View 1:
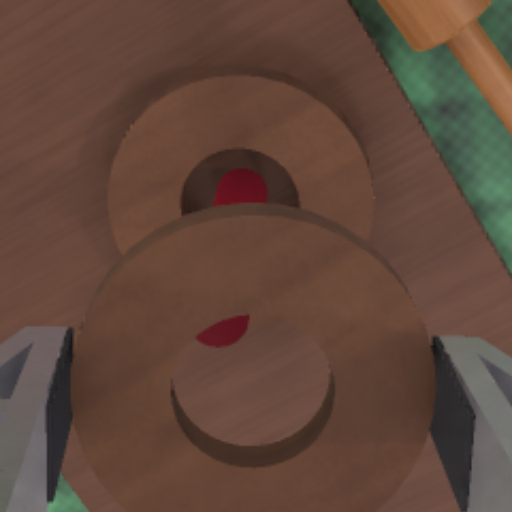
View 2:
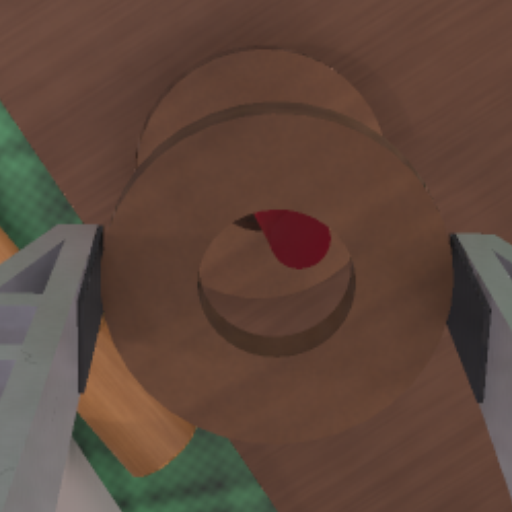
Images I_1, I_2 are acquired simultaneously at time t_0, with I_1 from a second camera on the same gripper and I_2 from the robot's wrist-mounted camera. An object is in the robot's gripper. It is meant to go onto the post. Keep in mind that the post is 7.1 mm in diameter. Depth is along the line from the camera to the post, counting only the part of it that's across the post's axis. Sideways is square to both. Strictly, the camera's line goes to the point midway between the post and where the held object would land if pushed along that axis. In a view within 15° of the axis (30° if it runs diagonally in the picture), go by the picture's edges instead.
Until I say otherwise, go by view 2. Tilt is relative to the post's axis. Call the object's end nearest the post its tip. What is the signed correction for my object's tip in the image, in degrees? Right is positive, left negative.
-7.3°

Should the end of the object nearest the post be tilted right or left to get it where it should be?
left

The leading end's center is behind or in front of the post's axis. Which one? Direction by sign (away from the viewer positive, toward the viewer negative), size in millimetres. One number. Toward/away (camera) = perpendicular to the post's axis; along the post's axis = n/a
-2.4

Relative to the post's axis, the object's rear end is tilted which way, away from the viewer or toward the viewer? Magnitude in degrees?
Away, 2.5°

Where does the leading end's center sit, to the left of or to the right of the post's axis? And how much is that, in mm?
Left, 3.9 mm

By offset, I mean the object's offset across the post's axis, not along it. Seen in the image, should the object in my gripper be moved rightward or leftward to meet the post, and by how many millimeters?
Rightward, 3.9 mm
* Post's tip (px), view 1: [217, 318]
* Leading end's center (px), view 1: [251, 373]
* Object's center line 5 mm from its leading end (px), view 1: [252, 391]
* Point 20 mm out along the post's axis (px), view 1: [200, 401]
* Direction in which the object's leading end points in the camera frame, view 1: [0.00, -0.27, 0.96]
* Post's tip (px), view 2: [300, 239]
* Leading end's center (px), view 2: [275, 266]
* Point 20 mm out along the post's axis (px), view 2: [328, 287]
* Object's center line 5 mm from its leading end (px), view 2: [276, 283]
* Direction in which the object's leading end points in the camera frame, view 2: [0.00, -0.27, 0.96]
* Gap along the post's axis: 12.6 mm
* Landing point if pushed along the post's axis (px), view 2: [261, 237]
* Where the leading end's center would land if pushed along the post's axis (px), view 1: [257, 322]

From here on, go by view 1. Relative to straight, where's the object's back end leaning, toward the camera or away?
It's leaning toward the camera.

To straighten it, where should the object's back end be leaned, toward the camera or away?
It should be leaned away from the camera.

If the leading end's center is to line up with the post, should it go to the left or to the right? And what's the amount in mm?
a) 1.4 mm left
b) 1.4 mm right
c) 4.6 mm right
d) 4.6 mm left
d

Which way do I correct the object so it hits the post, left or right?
left
